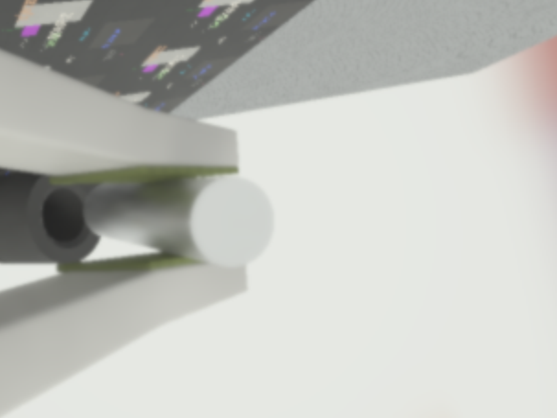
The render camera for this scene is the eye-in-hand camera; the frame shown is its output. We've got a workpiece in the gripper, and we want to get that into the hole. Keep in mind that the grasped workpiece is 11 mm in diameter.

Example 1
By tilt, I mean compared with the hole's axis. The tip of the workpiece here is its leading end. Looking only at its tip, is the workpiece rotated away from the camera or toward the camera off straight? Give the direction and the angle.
Away from the camera, 28°
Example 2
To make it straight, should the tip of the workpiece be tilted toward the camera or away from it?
The tip should be tilted 28° toward the camera.
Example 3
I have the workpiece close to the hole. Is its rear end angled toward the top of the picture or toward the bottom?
Bottom
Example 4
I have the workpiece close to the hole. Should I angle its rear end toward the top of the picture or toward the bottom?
Top
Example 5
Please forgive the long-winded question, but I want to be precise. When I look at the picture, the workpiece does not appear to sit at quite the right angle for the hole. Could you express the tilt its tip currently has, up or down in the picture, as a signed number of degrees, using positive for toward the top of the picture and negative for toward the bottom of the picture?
+2°
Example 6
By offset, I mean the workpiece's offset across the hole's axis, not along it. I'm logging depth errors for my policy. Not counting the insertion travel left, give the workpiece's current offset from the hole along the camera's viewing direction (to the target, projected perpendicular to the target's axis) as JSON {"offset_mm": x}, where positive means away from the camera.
{"offset_mm": 2.0}
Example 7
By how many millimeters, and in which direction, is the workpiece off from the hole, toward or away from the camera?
2.0 mm away from the camera
